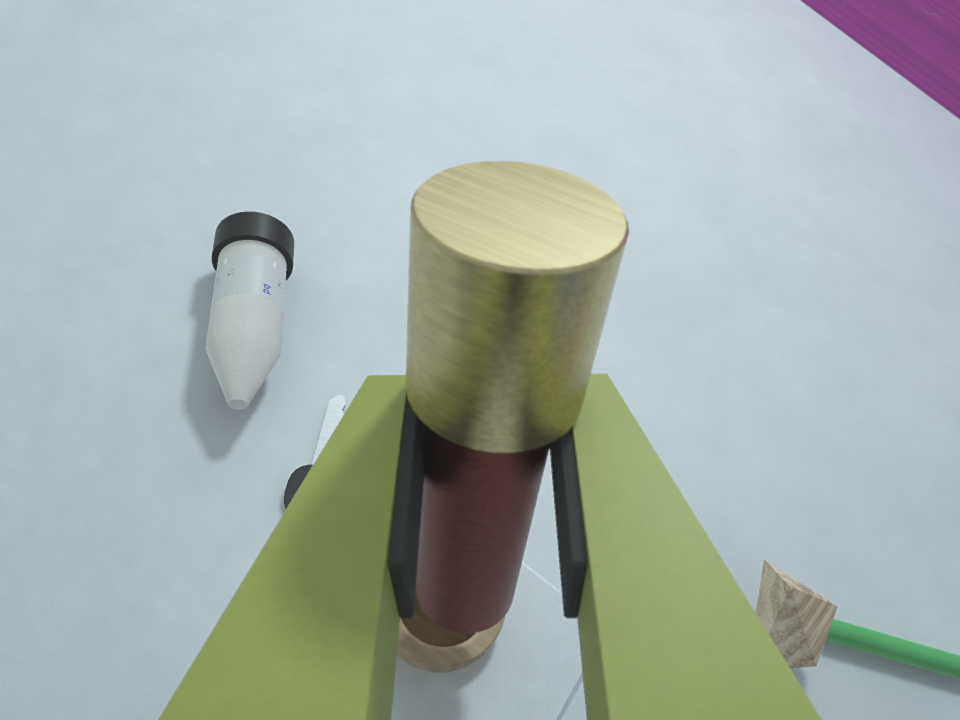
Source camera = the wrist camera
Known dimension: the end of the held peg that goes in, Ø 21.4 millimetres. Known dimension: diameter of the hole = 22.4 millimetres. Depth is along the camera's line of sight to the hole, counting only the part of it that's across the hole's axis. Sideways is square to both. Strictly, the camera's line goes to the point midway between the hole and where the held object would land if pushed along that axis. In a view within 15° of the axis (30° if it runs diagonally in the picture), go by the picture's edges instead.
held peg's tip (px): (465, 585)
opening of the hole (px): (443, 596)
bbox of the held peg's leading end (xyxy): [415, 543, 513, 633]
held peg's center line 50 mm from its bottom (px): (488, 429)
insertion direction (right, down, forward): [-0.23, 0.59, 0.77]
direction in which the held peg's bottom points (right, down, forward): [-0.09, 0.75, 0.66]
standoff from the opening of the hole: 17 mm
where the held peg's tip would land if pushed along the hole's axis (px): (449, 610)
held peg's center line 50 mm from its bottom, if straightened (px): (530, 480)

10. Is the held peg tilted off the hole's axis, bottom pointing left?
no

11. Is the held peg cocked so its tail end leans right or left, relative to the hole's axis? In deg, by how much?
left, 12 deg

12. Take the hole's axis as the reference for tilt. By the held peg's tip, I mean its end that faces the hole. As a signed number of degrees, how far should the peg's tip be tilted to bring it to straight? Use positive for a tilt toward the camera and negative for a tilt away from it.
-6°

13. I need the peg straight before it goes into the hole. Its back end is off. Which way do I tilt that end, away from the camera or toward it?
Toward the camera.

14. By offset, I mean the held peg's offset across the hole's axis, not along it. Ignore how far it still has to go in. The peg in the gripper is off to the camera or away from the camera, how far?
To the camera, 2 mm.

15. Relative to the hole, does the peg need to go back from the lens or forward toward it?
Back from the lens, 2 mm.
